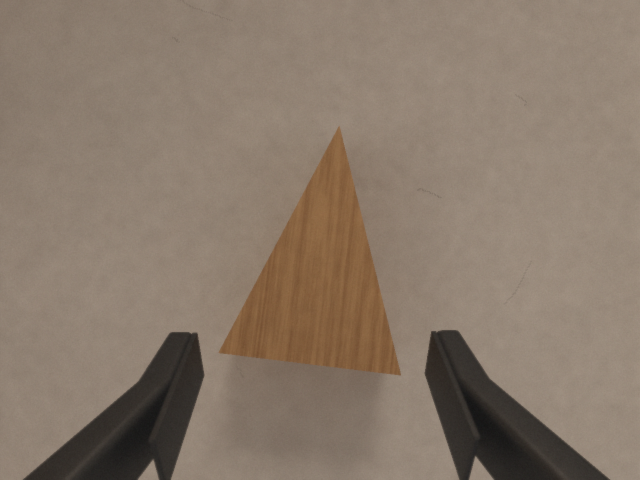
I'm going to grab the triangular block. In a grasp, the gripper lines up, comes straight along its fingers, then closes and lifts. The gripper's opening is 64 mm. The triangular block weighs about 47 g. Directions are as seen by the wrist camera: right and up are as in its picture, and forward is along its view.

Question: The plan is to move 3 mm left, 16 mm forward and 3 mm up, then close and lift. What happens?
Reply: The fingers miss it, and close on air.

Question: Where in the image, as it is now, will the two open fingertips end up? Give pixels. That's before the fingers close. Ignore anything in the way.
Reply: (207, 330) and (406, 329)

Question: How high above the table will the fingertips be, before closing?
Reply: 38 mm

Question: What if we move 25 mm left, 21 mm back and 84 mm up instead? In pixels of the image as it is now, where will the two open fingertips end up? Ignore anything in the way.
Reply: (65, 17) and (341, 18)

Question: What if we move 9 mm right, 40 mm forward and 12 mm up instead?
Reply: (254, 294) and (422, 293)

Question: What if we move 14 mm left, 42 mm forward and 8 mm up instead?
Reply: (195, 303) and (362, 302)

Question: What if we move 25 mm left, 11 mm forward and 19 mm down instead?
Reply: (131, 405) and (337, 403)
